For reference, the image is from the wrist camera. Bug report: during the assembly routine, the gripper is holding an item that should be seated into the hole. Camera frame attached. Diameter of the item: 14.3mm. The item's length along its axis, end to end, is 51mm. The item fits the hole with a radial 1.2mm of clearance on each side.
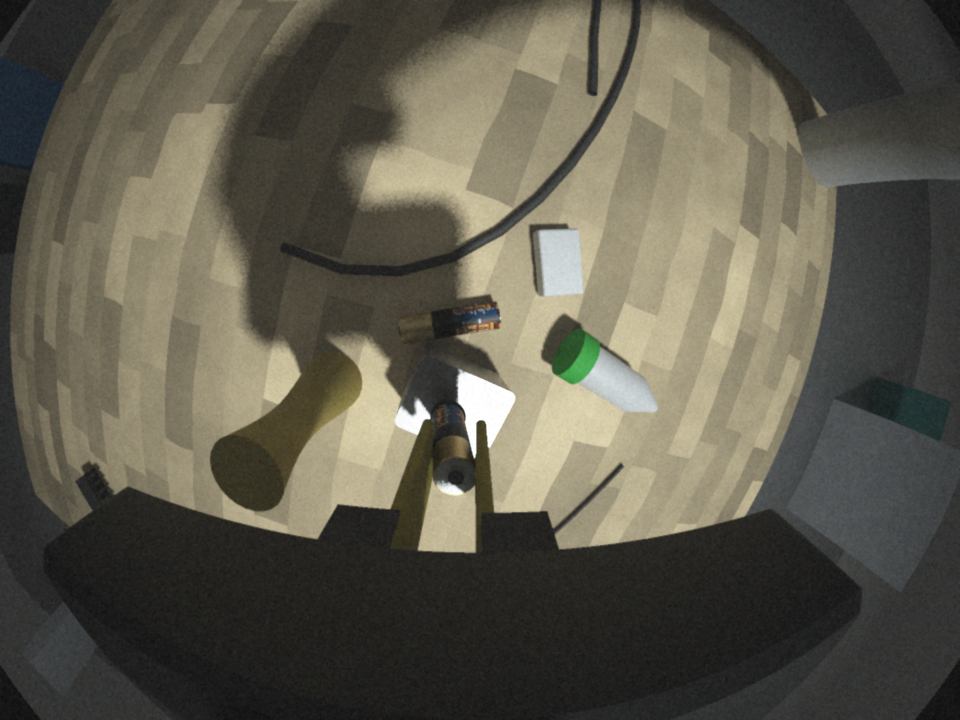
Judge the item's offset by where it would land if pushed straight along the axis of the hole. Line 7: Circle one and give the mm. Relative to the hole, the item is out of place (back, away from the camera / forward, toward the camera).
Forward, toward the camera, 1.2 mm
